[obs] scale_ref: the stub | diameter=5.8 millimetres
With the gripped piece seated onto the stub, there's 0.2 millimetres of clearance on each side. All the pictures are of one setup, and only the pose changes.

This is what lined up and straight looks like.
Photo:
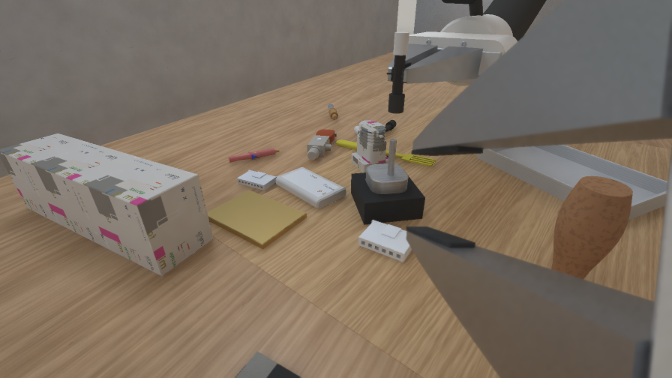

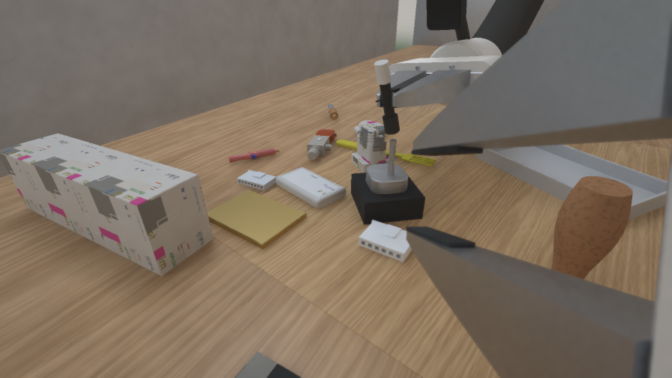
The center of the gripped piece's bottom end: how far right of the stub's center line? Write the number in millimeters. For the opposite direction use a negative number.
-1.4
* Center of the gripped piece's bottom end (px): (392, 130)
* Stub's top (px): (393, 140)
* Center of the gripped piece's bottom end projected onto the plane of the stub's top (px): (391, 139)
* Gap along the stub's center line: 8.1 mm

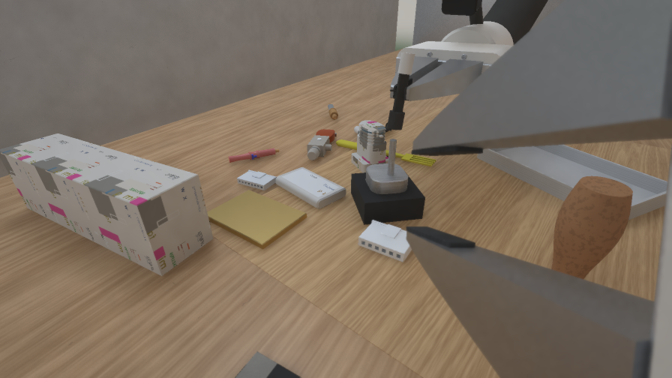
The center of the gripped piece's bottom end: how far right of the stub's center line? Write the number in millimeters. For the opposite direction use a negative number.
0.1
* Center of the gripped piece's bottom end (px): (394, 128)
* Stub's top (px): (393, 140)
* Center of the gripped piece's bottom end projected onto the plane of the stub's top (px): (393, 140)
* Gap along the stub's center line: 10.4 mm

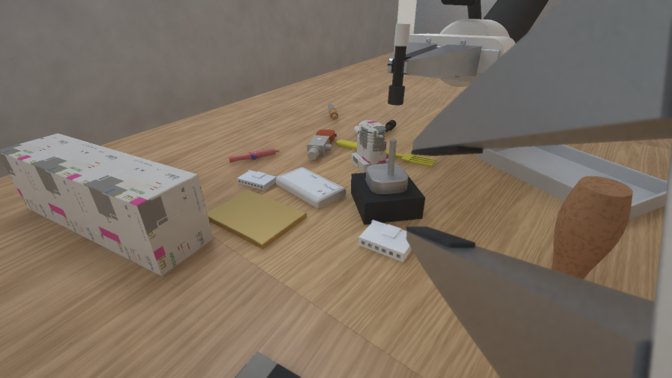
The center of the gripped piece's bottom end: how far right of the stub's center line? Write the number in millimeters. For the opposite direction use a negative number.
-0.7
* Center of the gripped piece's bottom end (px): (395, 103)
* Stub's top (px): (393, 140)
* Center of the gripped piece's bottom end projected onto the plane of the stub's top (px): (392, 138)
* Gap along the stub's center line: 30.1 mm

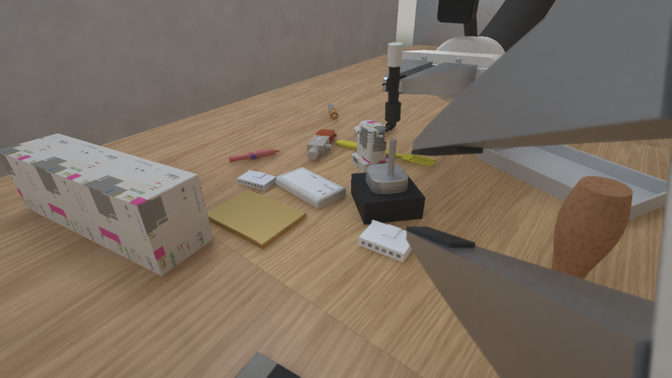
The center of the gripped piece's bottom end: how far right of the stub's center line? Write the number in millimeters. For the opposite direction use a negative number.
-2.0
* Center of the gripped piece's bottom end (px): (392, 119)
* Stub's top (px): (393, 140)
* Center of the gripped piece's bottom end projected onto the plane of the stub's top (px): (390, 140)
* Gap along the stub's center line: 18.1 mm

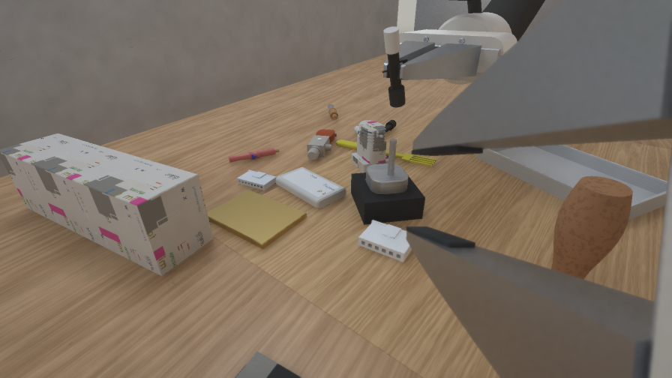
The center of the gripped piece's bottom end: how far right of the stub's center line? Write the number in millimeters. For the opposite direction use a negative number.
1.1
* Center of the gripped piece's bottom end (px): (397, 103)
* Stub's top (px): (393, 140)
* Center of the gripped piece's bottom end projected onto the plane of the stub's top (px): (394, 139)
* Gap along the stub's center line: 30.7 mm

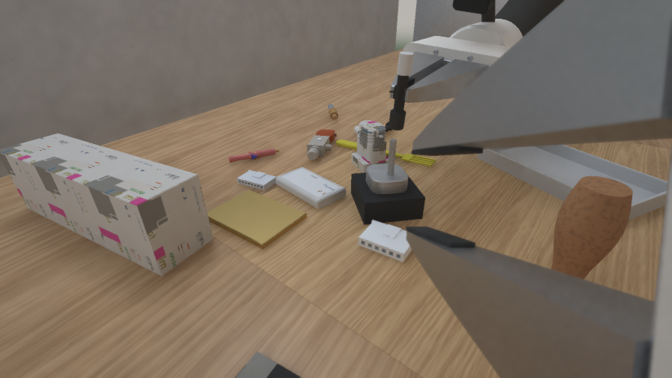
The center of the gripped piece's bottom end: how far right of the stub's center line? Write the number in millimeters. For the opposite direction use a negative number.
1.3
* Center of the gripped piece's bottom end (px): (395, 127)
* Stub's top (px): (393, 140)
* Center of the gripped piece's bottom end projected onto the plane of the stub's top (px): (394, 140)
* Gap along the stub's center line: 11.5 mm

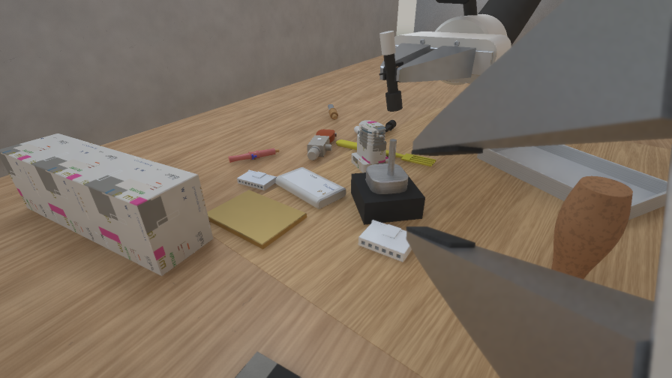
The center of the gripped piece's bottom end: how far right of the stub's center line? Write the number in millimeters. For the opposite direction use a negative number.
-0.7
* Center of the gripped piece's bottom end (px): (394, 109)
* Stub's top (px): (393, 140)
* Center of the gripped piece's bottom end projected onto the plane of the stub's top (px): (392, 138)
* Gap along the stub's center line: 25.6 mm
